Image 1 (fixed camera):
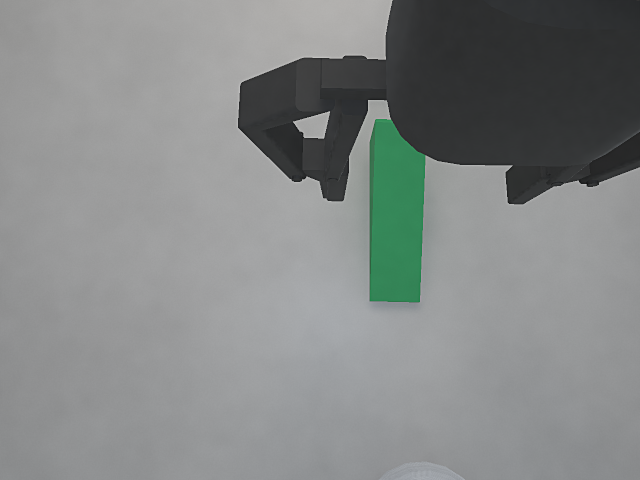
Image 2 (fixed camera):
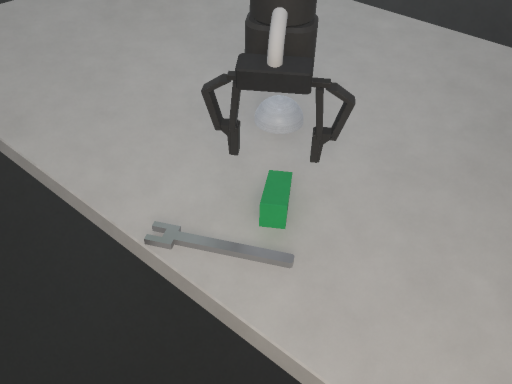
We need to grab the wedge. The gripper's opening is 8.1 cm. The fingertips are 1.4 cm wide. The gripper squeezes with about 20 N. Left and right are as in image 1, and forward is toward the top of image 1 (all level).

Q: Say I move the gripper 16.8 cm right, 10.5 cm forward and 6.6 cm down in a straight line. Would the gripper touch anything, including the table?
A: Yes
